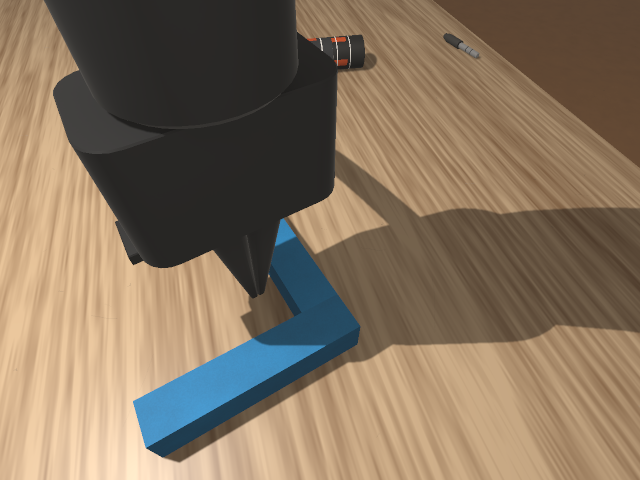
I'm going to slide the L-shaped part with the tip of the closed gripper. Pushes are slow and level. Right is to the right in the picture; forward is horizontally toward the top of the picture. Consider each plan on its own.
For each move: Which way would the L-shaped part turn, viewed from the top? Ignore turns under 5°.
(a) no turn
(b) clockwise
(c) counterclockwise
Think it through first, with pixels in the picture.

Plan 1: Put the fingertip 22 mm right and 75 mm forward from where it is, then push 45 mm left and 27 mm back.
Center of mass: (269, 310)
Path: (296, 205) to (230, 233)
Looking along the push, its line passes 70 mm right of the center of mass.
Pushing on the right turns it counterclockwise.
Answer: c

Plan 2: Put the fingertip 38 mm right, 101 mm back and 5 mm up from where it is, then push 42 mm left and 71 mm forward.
Center of mass: (269, 310)
Path: (316, 477) to (244, 333)
Looking along the push, its line passes 19 mm left of the center of mass.
Pushing on the left turns it clockwise.
Answer: b
